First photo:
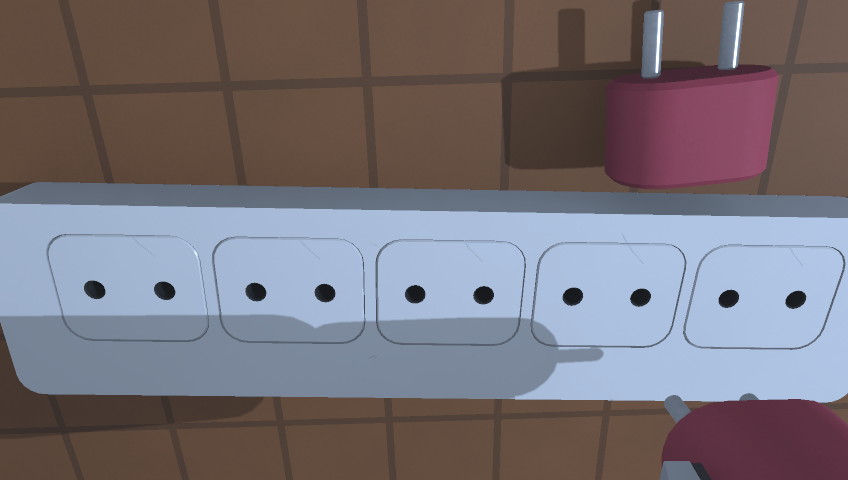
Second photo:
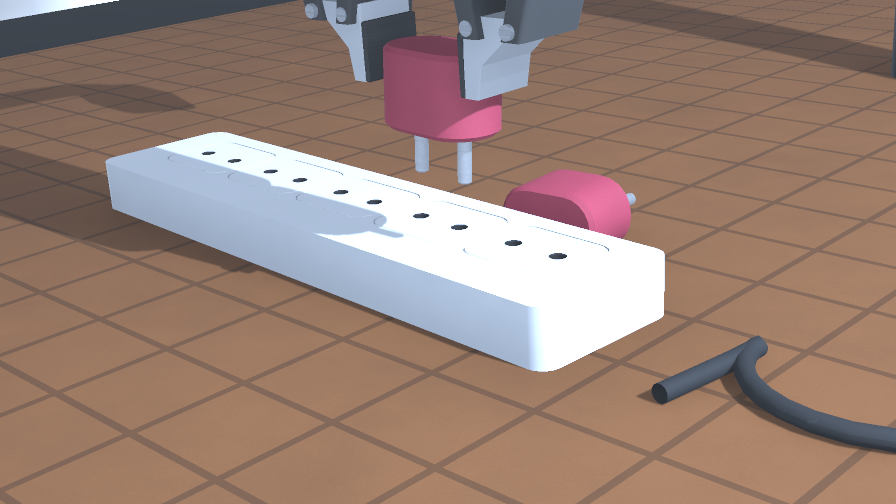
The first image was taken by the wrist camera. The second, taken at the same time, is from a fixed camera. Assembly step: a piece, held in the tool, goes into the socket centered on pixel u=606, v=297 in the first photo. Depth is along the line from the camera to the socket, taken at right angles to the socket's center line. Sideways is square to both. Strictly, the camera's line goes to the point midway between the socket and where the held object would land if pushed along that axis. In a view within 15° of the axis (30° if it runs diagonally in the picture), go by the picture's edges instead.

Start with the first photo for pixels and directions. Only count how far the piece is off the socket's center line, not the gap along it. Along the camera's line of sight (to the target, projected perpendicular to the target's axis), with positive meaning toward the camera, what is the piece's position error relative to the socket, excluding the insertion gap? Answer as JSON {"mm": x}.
{"mm": -25.5}
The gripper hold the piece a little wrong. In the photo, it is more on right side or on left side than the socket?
Right side
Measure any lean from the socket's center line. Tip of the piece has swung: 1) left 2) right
1
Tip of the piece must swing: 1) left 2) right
2
